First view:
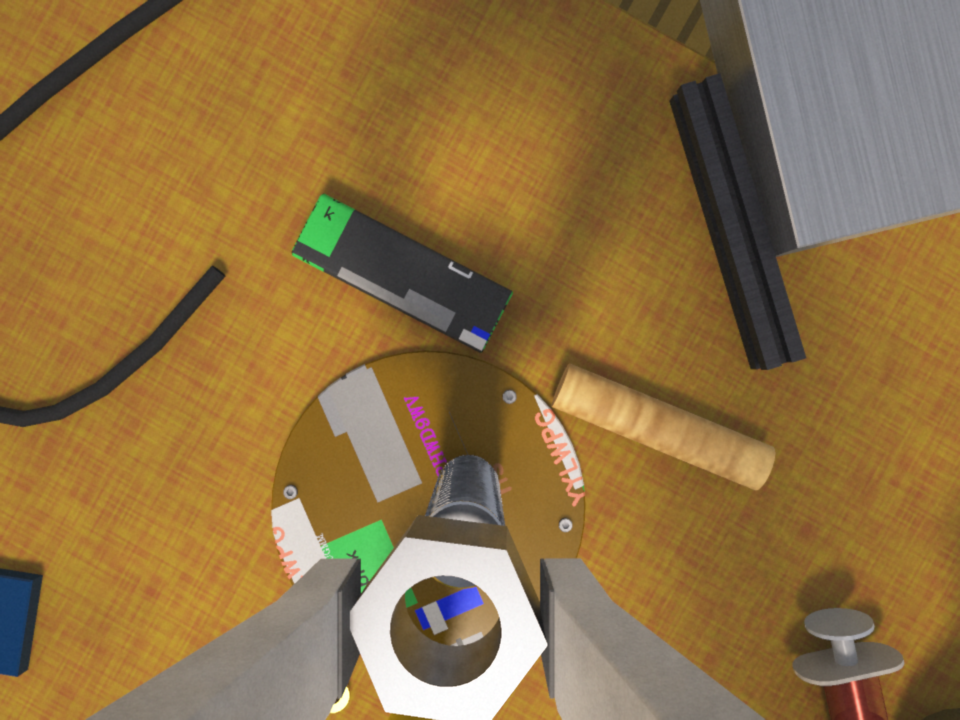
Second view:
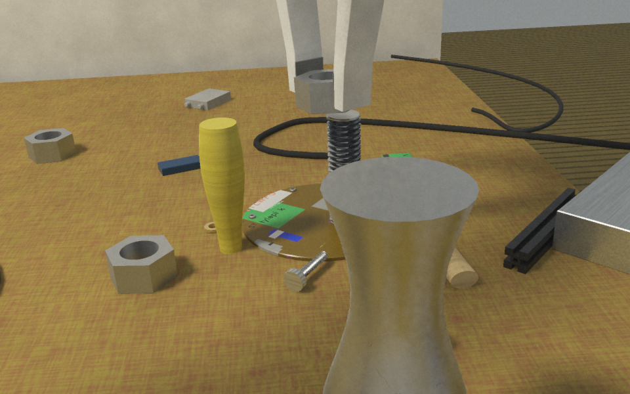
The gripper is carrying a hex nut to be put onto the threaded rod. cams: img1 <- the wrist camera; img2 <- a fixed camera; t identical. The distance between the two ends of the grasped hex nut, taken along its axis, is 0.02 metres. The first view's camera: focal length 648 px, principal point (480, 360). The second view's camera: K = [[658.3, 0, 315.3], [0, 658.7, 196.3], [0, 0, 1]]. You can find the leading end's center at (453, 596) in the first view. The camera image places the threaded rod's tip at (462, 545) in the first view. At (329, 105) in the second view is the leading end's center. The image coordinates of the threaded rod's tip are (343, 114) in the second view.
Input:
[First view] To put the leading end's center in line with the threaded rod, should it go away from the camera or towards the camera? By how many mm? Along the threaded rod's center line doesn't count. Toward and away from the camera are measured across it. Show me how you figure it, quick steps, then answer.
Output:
The first view: leading end at (453, 596), threaded rod at (462, 545)
The second view: leading end at (329, 105), threaded rod at (343, 114)
Let g be the gap along the axis, d the offset away from the first view's camera, and s the offset to the right in the first view
s ≈ -0.9 mm
In the first view it looks 12.3 mm out along the axis: 0.28 g + 0.96 d + 0.01 s = 12.3
In the second view it looks 5.8 mm out along the axis: 0.95 g - 0.15 d - 0.27 s = 5.8
Solving: g = 7.5 mm, d = 10.6 mm
So: 10.6 mm towards
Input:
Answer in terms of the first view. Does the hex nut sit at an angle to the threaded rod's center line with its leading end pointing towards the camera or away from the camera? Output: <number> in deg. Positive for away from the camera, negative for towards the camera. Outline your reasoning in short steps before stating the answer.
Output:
Leading end at (453, 596)
20 mm back along its center line: (445, 630)
If it were straight, that would be at (450, 630)
The difference has a component of 0.6 px away from the camera
At about 4.58 px/mm, that's 0.6 / 4.58 = 0.1 mm
Its tail end leans asin(0.1 / 20) = 0° that way
So: 0
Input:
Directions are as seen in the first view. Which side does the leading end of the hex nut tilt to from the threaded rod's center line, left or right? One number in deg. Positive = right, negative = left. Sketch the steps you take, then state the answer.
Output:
Leading end at (453, 596)
20 mm back along its center line: (445, 630)
If it were straight, that would be at (450, 630)
The difference has a component of 4.4 px left
At about 4.59 px/mm, that's 4.4 / 4.59 = 1.0 mm
Its tail end leans asin(1.0 / 20) = 3° that way, so its leading end points right
So: 3
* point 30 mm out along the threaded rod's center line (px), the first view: (458, 586)
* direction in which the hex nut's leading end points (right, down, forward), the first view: [0.05, -0.01, 1.00]
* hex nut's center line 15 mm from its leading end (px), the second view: (327, 83)
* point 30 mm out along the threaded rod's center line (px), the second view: (342, 70)
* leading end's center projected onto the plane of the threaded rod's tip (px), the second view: (329, 116)
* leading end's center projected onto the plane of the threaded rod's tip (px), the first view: (455, 585)
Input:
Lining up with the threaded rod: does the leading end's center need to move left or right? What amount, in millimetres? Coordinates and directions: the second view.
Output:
9.7 mm right
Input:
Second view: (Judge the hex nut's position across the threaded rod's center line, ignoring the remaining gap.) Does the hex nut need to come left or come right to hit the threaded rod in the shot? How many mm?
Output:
Right, 9.7 mm
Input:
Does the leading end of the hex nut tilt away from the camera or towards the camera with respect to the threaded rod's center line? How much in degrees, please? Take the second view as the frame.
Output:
2° towards
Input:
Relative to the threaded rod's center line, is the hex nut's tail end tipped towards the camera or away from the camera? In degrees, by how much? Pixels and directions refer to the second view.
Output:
2° away
